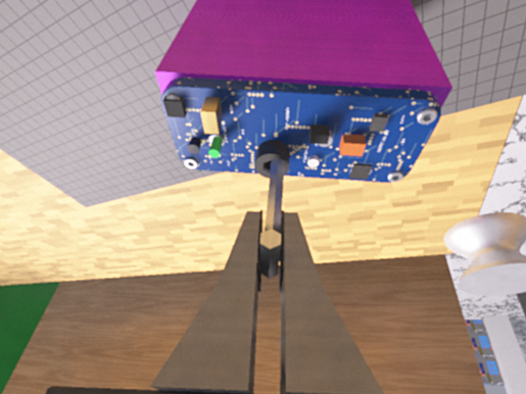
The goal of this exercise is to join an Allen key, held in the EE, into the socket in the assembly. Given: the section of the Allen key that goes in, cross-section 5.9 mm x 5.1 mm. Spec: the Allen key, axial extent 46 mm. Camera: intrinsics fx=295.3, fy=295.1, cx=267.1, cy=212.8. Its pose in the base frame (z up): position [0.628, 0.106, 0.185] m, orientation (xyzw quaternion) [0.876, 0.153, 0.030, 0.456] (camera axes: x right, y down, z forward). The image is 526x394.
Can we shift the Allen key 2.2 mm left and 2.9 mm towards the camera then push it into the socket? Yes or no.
No. That move goes the wrong way. Move the Allen key 2.2 mm left and 2.9 mm away from the camera. Then guide it straight in.
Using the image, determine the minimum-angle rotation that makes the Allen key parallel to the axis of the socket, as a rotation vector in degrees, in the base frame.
[1, 0, 0]
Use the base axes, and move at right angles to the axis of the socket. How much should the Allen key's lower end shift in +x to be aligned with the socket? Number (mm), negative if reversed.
-1.4
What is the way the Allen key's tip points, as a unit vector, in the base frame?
[-0.01, -0.01, -1.00]
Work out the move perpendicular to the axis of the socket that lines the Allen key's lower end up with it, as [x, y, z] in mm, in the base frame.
[-1.4, -3.4, 0.0]
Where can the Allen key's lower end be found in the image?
(277, 162)
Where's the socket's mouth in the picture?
(271, 167)
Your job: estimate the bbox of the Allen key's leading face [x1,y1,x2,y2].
[271, 157, 284, 167]
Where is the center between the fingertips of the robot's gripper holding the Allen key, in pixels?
(271, 226)
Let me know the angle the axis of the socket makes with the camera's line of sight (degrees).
46°
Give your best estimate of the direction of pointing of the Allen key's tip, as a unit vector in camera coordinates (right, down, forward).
[0.07, -0.80, 0.59]
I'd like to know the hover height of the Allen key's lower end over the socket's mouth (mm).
0.2 mm
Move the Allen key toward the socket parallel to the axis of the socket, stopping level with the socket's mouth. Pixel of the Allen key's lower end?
(277, 162)
